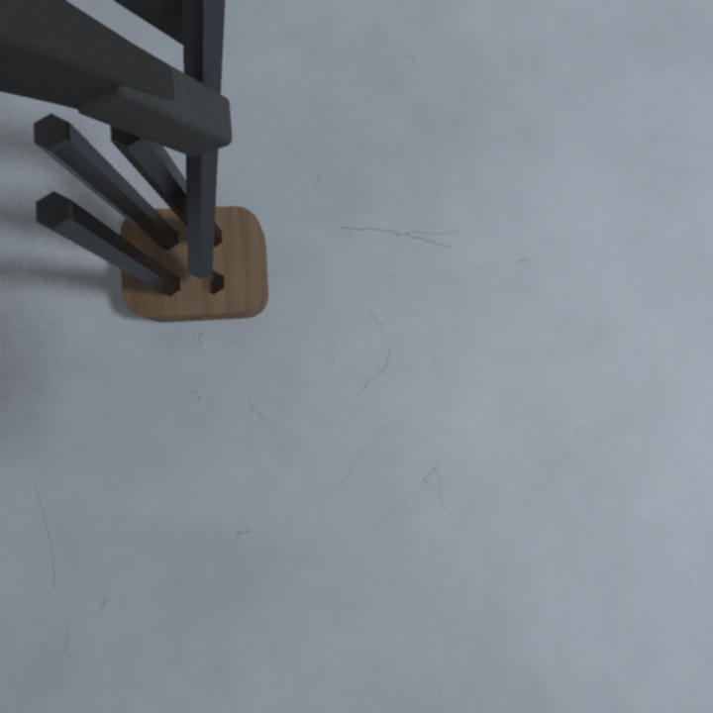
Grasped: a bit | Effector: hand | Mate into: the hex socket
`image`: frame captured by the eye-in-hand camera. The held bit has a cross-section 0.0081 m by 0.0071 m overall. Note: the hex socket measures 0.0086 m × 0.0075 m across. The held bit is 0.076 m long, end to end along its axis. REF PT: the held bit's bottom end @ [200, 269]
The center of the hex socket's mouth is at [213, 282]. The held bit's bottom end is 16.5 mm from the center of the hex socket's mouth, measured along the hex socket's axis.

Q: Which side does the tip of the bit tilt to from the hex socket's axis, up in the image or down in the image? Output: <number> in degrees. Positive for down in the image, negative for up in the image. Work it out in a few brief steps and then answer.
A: Tip at [200, 269]
50 mm back along its center line: [202, 120]
If it were straight, that would be at [129, 205]
The difference has a component of 103.3 px up in the image
At about 4.69 px/mm, that's 103.3 / 4.69 = 22.0 mm
Its rear end leans asin(22.0 / 50) = 26° that way, so its tip points down in the image
So: 26
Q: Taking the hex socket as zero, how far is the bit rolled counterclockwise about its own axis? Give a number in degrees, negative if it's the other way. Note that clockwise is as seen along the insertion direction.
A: 0
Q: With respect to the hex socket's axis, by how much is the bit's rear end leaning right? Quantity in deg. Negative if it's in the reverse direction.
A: 14
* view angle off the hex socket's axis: 19 degrees
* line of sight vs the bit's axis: 40 degrees
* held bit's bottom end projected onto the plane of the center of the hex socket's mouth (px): [213, 282]
